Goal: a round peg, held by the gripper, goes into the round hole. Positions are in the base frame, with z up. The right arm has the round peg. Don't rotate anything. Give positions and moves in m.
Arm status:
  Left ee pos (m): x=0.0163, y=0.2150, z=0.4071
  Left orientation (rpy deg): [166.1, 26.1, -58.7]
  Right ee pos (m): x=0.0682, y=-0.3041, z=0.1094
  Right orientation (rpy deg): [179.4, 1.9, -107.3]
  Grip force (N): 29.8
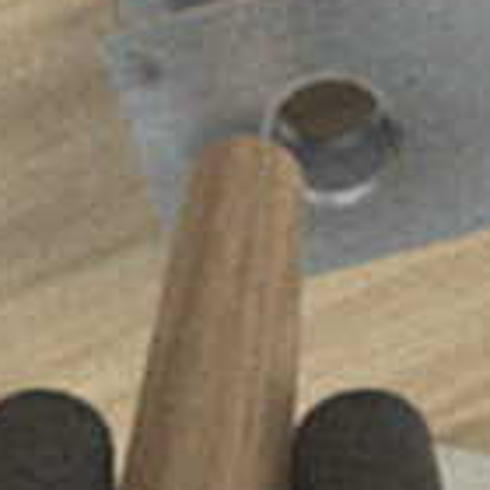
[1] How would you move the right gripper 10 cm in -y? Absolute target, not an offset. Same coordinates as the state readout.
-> x=0.0682, y=-0.4041, z=0.1094
